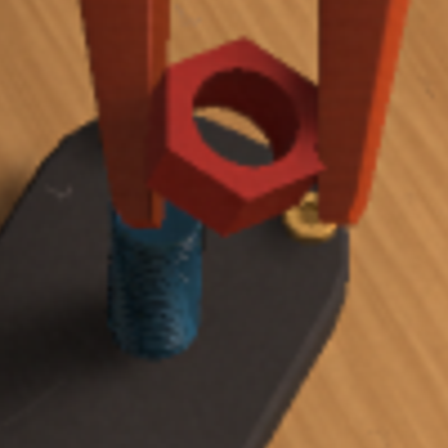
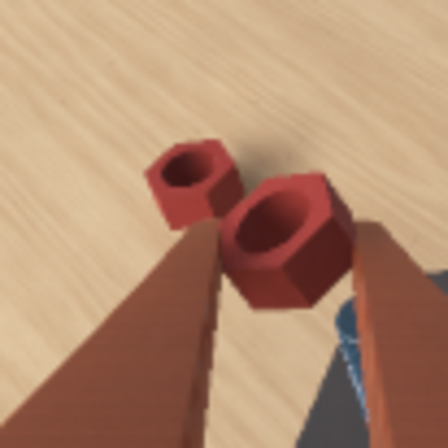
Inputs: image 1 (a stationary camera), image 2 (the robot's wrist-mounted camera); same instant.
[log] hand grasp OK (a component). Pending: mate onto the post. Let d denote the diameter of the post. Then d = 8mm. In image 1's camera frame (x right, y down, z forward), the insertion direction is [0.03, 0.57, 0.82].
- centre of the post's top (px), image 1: [157, 206]
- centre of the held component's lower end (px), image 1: [220, 156]
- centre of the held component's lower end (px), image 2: [304, 263]
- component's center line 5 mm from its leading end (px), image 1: [239, 127]
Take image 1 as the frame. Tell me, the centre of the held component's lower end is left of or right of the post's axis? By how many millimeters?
right, 4.9 mm
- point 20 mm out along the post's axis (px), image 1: [163, 78]
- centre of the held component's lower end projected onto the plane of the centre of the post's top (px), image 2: [324, 322]
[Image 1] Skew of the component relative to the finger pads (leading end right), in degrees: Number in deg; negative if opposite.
-29.2
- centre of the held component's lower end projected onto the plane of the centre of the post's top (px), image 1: [217, 213]
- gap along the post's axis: 9.1 mm
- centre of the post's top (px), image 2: [368, 314]
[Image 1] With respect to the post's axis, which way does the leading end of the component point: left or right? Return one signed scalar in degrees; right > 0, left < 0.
-14.9
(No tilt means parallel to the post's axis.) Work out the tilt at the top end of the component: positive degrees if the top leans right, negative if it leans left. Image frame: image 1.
+14.9°
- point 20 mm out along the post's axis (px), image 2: [326, 176]
